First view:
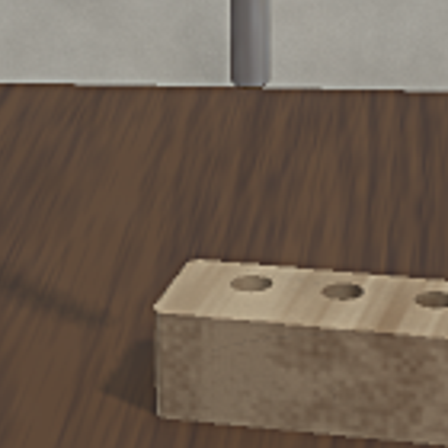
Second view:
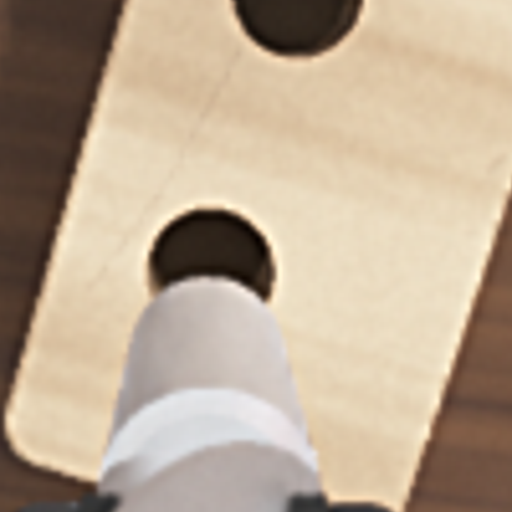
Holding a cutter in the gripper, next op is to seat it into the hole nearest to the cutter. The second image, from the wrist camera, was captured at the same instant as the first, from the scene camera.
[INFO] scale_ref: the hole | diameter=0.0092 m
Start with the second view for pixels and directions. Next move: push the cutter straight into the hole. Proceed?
Yes. It's lined up and straight, so slide it straight in.
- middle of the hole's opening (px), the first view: [251, 283]
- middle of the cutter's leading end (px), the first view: [250, 84]
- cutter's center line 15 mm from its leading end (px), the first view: [249, 15]
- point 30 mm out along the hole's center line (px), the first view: [249, 151]
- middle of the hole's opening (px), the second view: [210, 273]
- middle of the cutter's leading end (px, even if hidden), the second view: [206, 354]
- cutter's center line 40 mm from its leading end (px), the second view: [209, 495]
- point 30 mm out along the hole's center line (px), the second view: [212, 325]
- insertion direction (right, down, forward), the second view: [0.00, -0.26, 0.97]
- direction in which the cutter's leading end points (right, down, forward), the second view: [0.00, -0.25, 0.97]
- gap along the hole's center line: 44.8 mm
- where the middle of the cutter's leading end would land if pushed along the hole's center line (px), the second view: [205, 268]
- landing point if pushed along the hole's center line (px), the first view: [252, 282]
